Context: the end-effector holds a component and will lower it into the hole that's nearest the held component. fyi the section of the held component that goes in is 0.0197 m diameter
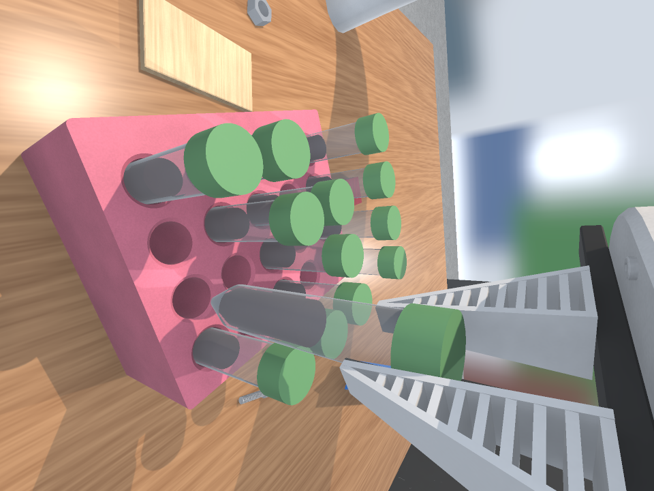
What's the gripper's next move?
It's lined up and straight, so slide it straight in.
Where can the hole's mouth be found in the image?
(194, 298)
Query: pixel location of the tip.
(215, 301)
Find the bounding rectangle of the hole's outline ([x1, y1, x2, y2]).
[174, 277, 212, 319]
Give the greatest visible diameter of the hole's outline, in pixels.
43 px
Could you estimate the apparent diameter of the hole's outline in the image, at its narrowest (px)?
37 px
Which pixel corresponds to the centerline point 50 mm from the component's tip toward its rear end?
(292, 318)
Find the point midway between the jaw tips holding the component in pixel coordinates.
(365, 343)
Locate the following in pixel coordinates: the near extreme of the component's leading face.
(210, 300)
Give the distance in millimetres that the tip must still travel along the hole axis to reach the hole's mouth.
17.6 mm
